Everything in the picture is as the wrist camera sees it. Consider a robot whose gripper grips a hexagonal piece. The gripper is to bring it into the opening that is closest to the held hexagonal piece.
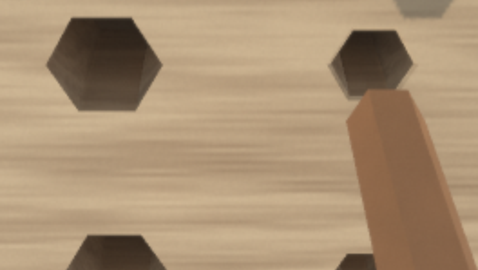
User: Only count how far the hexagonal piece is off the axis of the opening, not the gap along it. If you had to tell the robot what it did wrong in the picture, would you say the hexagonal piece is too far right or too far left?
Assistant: I'd say it's too far left.

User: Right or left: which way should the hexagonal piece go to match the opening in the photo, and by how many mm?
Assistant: Right, 1 mm
